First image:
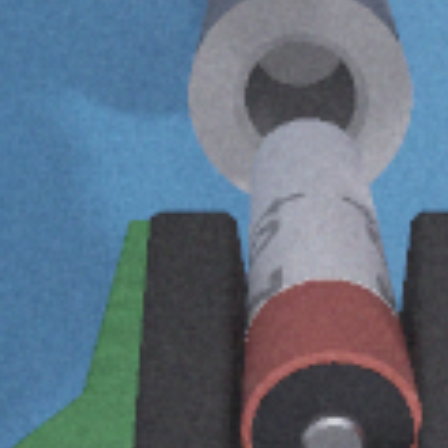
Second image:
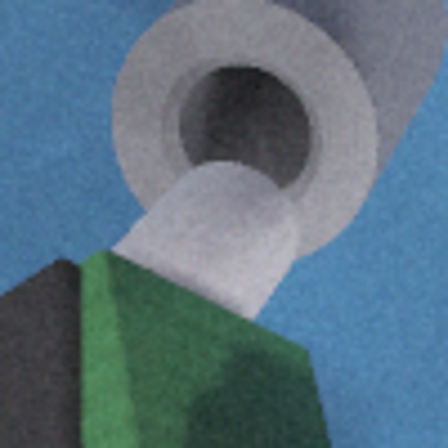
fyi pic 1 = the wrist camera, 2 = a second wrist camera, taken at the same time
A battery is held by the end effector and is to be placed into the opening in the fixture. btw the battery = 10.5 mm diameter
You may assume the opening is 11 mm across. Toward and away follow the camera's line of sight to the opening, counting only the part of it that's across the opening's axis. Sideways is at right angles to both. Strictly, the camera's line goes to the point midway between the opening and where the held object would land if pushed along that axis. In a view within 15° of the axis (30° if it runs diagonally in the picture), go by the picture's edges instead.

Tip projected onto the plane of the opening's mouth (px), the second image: (270, 173)
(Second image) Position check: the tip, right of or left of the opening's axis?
Right
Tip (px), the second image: (231, 228)
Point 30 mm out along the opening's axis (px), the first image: (305, 235)
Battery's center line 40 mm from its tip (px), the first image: (329, 399)
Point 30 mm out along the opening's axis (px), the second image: (85, 336)
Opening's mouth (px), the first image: (300, 102)
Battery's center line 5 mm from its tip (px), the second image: (207, 257)
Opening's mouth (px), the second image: (239, 139)
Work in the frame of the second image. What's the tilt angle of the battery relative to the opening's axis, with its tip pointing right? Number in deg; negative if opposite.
2
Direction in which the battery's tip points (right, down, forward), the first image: [-0.06, -0.51, 0.86]
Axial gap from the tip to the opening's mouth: 9.5 mm
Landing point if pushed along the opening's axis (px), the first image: (306, 137)
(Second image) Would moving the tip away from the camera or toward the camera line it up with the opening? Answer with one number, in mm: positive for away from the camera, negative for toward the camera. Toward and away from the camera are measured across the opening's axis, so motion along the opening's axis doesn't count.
-0.7
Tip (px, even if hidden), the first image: (308, 174)
